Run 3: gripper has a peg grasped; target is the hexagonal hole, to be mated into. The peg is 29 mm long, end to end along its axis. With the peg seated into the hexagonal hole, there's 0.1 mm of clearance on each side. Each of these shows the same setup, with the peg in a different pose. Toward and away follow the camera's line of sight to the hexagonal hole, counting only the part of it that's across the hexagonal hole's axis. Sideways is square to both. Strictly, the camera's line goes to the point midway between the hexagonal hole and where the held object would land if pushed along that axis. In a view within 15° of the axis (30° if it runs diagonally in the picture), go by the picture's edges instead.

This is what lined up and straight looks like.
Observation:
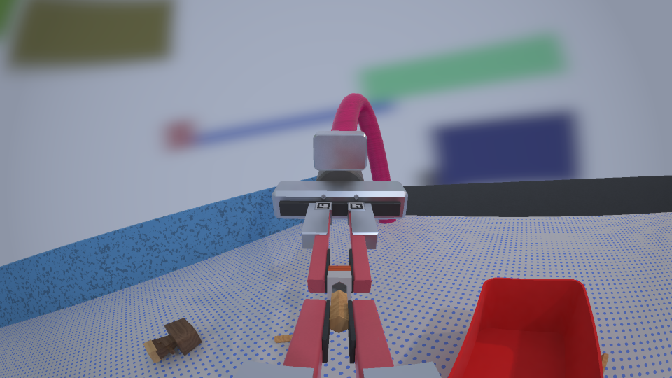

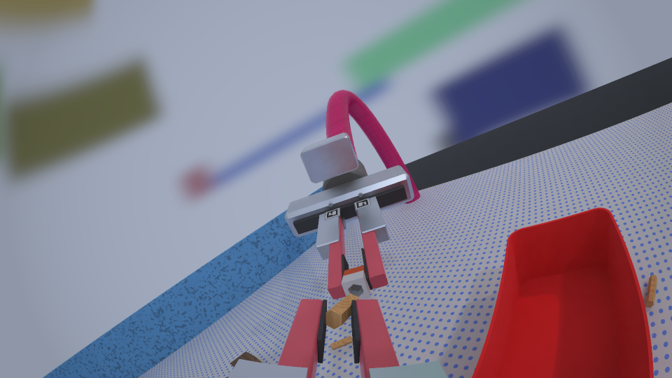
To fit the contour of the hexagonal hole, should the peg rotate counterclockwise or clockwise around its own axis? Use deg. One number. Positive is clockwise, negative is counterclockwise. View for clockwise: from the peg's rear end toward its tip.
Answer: -10
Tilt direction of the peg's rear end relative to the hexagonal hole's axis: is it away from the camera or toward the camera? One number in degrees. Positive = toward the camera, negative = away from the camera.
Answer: 10
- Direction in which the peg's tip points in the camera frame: [0.35, 0.15, 0.93]

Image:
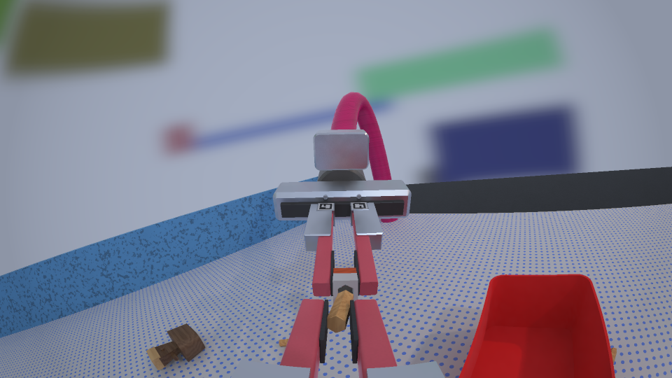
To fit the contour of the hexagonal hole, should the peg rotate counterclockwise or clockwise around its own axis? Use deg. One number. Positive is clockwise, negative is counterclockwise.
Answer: -1
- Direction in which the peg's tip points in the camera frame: [0.19, 0.00, 0.98]

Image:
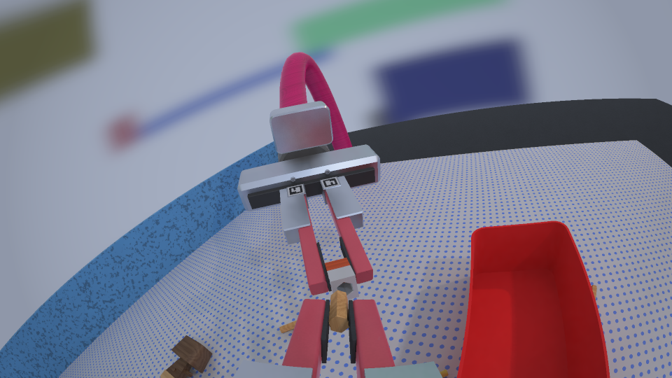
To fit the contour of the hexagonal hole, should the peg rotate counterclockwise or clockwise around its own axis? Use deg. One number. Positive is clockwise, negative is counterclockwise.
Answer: 1
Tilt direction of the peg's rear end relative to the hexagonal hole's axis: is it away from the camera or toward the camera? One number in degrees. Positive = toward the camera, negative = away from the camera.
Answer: 13
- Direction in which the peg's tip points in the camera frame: [0.02, 0.00, 1.00]

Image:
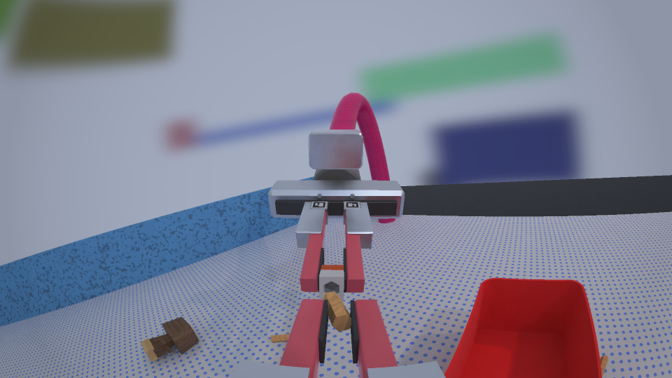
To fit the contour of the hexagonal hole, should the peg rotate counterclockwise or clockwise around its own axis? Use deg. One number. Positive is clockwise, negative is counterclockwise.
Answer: -21
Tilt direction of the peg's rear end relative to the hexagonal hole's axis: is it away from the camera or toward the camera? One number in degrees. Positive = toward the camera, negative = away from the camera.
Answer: 4
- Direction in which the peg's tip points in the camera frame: [-0.20, 0.04, 0.98]

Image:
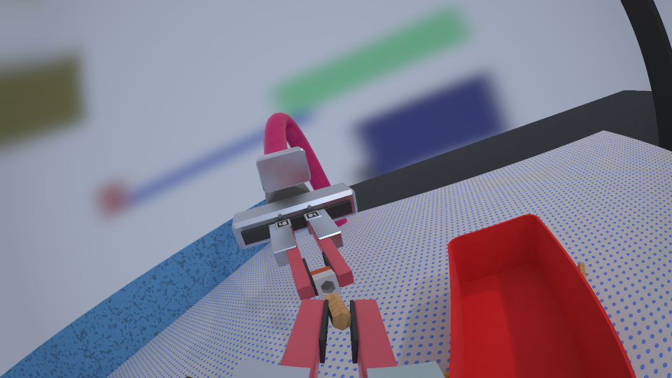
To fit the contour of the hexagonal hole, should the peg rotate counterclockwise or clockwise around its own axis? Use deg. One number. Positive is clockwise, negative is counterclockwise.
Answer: -17
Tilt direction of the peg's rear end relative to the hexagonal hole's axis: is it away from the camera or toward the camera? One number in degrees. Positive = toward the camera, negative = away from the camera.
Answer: 3
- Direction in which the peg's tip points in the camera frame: [-0.17, 0.11, 0.98]
